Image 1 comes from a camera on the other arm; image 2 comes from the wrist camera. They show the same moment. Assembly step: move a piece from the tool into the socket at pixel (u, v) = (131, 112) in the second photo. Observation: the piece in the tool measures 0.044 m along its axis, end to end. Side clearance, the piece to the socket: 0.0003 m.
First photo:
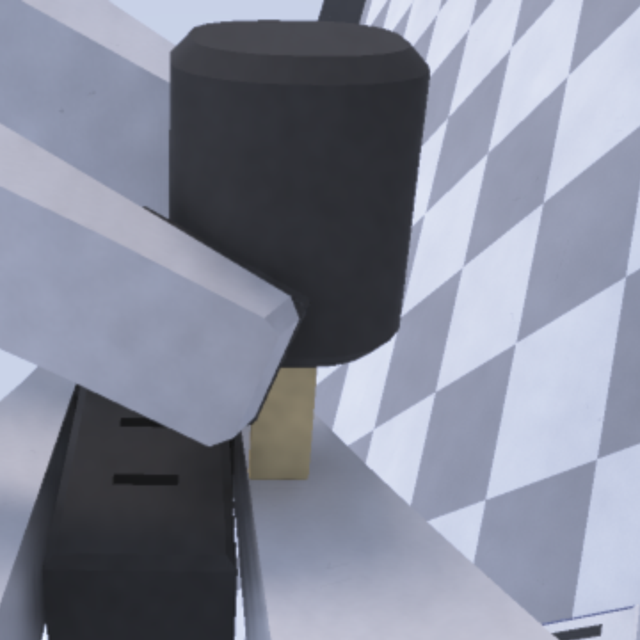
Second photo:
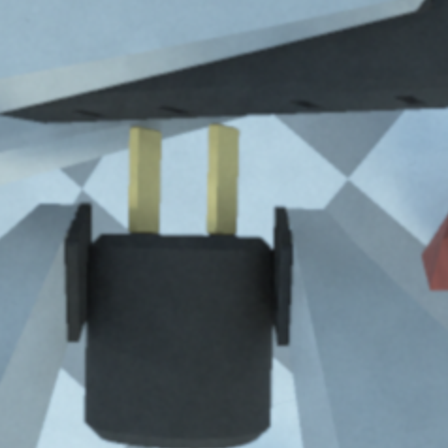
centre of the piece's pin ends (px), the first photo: (272, 448)
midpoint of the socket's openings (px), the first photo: (147, 449)
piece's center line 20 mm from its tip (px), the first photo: (282, 280)
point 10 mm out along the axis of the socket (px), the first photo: (147, 369)
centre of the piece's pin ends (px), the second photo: (184, 126)
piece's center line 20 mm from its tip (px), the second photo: (181, 269)
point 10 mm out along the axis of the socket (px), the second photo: (130, 189)
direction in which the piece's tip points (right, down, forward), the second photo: [0.02, -1.00, -0.03]
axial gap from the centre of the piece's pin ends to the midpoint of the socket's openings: 0.0004 m
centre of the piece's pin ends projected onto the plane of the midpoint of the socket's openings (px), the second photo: (184, 124)
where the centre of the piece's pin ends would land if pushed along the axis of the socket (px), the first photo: (272, 451)
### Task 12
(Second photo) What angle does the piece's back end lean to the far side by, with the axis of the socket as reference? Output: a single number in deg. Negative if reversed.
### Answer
0
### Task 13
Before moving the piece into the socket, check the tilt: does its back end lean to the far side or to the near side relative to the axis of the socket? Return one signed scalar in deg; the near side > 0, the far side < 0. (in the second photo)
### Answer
0
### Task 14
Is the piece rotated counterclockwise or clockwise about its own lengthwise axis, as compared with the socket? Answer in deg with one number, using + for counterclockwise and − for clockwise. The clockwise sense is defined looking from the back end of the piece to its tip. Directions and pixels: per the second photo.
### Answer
1
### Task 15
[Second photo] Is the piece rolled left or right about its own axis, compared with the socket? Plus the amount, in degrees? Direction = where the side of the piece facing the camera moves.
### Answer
1° left
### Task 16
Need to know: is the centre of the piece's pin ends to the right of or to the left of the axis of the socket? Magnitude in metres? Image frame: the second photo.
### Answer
0.0071 m right
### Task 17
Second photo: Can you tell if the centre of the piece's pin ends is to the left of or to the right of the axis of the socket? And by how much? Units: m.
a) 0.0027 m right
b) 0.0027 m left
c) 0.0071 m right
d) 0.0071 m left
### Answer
c
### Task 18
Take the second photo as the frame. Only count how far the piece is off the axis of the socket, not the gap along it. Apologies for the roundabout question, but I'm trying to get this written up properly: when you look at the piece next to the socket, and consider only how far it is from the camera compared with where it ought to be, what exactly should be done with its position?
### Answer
Move it closer to the camera
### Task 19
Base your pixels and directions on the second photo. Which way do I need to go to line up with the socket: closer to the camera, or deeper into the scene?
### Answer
Closer to the camera.
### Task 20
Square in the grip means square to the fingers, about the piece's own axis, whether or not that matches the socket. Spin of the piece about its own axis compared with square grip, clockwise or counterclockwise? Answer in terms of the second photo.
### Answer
counterclockwise
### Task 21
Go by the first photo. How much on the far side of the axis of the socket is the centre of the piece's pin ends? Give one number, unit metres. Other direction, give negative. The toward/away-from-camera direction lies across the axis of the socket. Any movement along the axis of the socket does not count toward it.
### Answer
0.0004
